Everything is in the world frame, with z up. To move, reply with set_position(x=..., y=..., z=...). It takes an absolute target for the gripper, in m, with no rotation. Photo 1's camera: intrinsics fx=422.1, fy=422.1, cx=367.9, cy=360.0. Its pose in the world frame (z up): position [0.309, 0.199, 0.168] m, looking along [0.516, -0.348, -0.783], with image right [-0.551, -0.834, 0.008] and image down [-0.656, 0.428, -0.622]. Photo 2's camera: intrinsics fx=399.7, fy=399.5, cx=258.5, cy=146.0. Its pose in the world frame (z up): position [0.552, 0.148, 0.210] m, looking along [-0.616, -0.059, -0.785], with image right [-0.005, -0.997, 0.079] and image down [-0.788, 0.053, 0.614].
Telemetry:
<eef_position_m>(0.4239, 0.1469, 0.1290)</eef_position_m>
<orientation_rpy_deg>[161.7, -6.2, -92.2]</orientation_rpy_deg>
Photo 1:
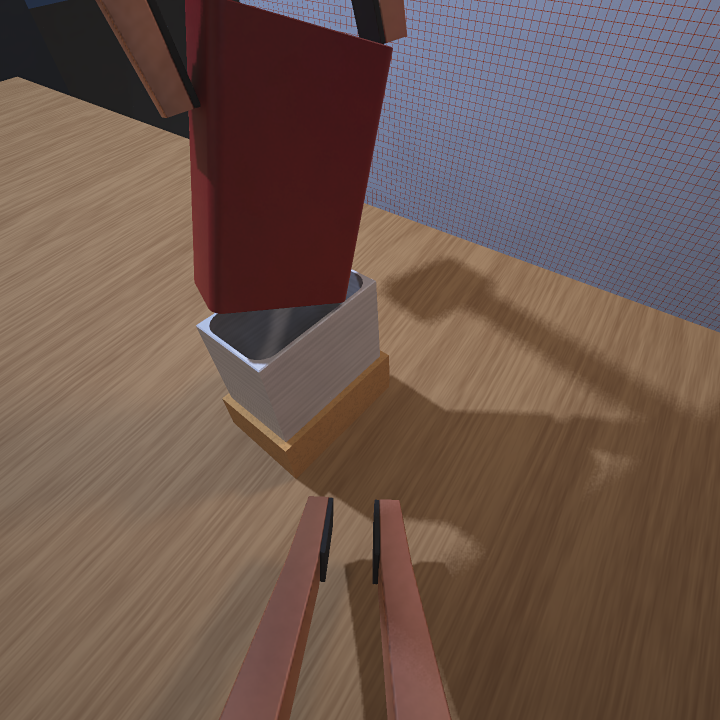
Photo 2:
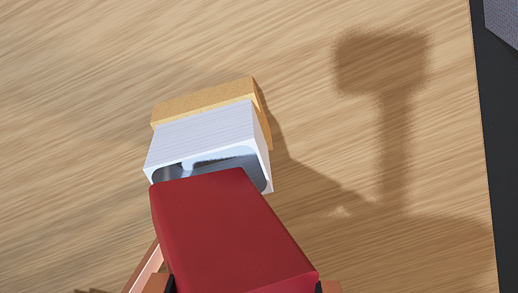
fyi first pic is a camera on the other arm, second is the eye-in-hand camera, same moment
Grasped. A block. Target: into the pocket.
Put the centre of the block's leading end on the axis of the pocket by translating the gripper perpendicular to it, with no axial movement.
set_position(x=0.4255, y=0.1419, z=0.1290)
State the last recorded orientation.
[161.7, -6.2, -92.2]
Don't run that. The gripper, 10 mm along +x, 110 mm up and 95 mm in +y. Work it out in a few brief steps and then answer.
Now at (0.4239, 0.1469, 0.1290)
Move by (0.0100, 0.0950, 0.1100)
x: 0.4239 + 0.0100 = 0.4339
y: 0.1469 + 0.0950 = 0.2419
z: 0.1290 + 0.1100 = 0.2390
Answer: set_position(x=0.4339, y=0.2419, z=0.2390)
